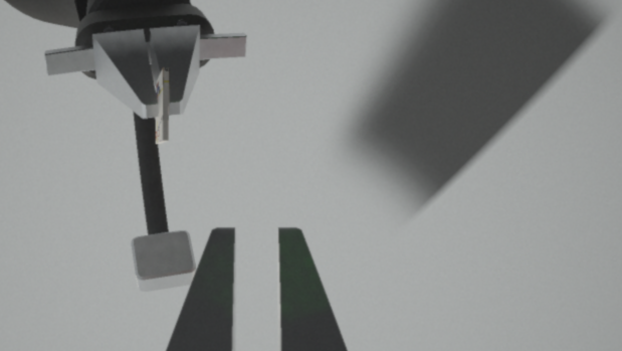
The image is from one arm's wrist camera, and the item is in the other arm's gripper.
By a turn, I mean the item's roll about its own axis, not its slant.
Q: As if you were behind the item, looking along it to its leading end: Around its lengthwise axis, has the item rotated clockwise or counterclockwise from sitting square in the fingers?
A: Counterclockwise
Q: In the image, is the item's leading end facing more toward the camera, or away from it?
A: Toward
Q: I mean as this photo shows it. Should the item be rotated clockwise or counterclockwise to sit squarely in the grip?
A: Counterclockwise
